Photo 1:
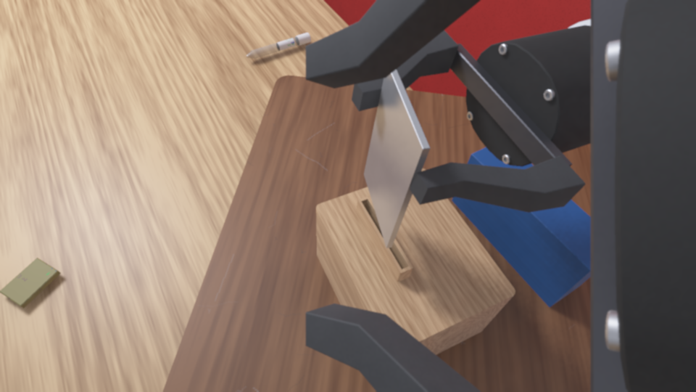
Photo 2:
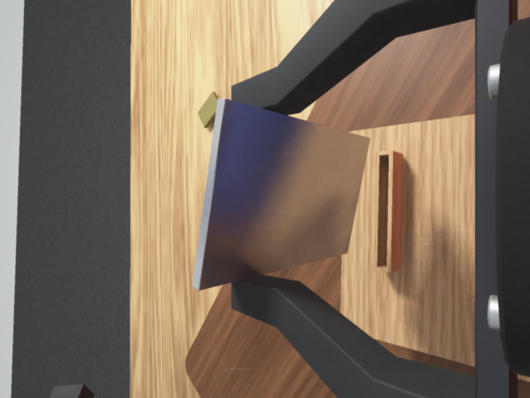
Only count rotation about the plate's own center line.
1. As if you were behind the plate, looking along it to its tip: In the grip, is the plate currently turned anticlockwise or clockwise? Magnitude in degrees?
clockwise, 12°

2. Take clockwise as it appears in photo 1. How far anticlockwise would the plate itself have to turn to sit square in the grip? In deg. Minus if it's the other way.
12

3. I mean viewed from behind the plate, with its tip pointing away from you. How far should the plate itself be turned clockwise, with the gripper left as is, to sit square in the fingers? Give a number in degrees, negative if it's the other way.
-12

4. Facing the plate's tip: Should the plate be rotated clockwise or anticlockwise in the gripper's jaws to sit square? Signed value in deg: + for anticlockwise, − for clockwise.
-12
